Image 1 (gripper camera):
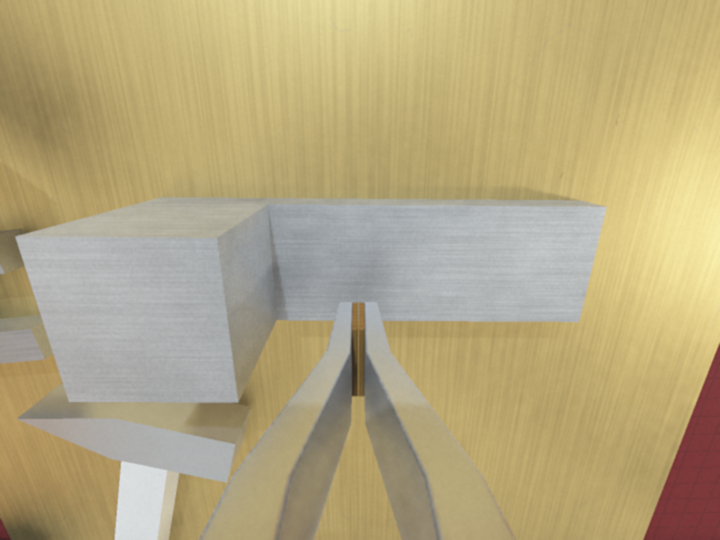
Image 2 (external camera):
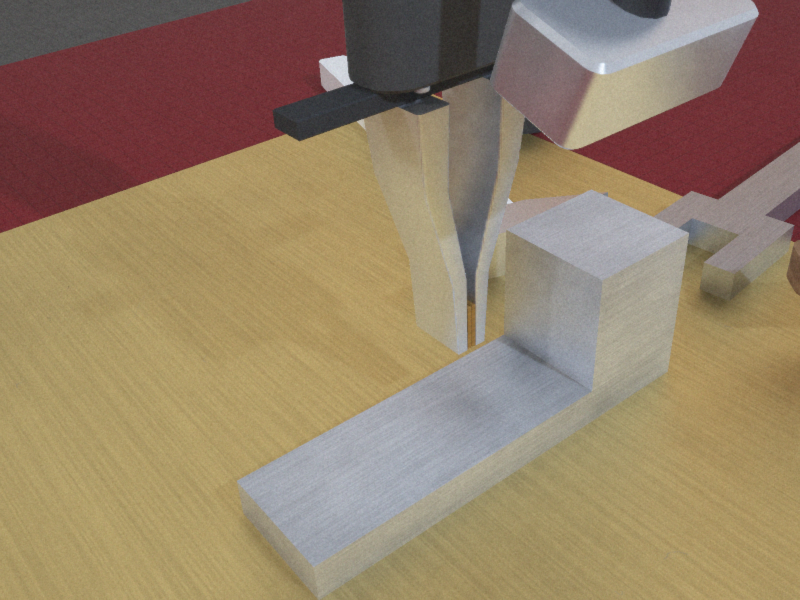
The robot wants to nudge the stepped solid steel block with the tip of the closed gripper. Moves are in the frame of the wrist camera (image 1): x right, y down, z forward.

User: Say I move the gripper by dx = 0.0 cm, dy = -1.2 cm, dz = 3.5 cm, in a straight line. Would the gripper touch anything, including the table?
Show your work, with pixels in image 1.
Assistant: Path of the gripper's tip: (358, 333) to (358, 291)
Height above the table: 3.5 cm to -0.1 cm
After 2.1 cm, a finger hits the stepped solid steel block at (362, 280).
Answer: Yes

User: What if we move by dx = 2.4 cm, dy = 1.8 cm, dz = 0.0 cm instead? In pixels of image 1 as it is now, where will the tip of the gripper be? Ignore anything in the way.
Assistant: (429, 385)

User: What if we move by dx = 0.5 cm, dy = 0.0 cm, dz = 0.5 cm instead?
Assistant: (371, 331)
